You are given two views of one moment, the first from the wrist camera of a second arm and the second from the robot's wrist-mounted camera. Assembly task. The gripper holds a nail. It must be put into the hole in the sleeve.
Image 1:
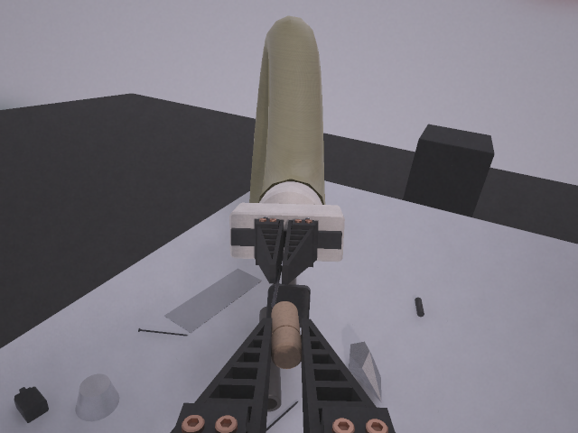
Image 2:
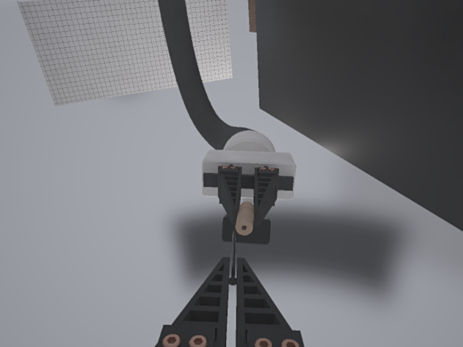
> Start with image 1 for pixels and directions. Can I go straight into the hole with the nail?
No. Swing the nail's rear end 4.8 degrees to the left and 3.3 degrees nearer to the camera, pivoting on its tip. Move the nail 5.8 mm to the right and 4.4 mm nearer to the camera. Then guide it straight in.
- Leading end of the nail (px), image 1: (272,307)
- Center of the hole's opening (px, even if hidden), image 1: (284,312)
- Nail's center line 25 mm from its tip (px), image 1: (276,288)
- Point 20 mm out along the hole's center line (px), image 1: (283,292)
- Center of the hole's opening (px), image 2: (243,227)
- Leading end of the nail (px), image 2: (234,230)
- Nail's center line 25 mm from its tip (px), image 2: (233,248)
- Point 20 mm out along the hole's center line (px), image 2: (241,242)
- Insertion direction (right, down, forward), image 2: [0.12, -0.32, 0.94]
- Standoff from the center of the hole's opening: 12.6 mm
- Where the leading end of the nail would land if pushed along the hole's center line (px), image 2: (236,221)
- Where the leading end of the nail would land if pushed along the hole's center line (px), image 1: (272,321)
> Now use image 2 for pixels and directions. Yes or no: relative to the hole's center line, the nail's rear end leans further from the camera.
No
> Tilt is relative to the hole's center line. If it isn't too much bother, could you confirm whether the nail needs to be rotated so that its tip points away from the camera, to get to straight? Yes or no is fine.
No
